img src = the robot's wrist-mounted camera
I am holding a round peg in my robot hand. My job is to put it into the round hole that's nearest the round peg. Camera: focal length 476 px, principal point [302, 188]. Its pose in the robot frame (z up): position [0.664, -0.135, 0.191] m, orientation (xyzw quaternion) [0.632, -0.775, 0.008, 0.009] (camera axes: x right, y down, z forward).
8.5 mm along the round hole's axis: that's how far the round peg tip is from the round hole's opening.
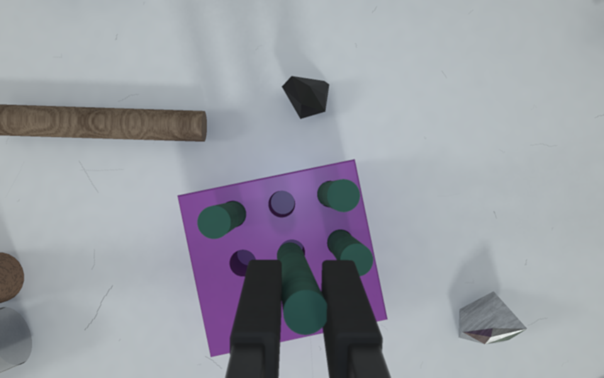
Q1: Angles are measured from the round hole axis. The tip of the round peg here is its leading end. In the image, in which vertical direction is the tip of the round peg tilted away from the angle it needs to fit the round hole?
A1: Up
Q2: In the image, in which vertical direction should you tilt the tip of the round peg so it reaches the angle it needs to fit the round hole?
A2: Down
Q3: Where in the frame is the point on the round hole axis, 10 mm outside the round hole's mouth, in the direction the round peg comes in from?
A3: [291, 257]
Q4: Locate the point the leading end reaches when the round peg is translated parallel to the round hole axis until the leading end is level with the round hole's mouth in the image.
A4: [289, 252]
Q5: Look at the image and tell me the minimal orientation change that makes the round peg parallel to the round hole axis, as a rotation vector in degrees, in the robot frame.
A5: [-2, 2, 0]
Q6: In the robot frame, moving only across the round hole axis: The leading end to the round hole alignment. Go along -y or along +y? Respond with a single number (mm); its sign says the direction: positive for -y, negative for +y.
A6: +0.6
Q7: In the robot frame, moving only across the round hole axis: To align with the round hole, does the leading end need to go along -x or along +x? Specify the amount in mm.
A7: -x, 0.4 mm
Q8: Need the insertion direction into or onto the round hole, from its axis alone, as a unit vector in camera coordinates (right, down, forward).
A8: [-0.02, 0.00, 1.00]
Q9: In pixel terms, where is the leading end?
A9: [289, 255]
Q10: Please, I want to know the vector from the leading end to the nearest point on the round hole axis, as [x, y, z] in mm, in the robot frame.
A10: [-0.4, -0.6, 0.0]
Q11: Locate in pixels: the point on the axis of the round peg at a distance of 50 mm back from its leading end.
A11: [300, 292]
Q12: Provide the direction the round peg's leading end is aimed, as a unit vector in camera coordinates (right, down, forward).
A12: [-0.07, -0.03, 1.00]
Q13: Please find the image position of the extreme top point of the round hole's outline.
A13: [291, 239]
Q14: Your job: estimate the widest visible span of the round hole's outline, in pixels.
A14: 27 px
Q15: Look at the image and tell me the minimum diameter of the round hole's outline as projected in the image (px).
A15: 27 px
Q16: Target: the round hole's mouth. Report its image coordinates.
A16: [291, 252]
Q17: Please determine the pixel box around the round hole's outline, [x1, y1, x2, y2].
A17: [278, 239, 305, 266]
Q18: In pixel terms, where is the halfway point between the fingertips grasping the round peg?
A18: [301, 288]
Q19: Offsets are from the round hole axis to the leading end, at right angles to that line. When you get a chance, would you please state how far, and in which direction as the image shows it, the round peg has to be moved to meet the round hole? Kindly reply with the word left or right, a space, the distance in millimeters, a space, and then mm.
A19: right 0.6 mm
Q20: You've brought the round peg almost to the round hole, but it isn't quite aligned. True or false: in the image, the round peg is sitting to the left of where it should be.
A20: True
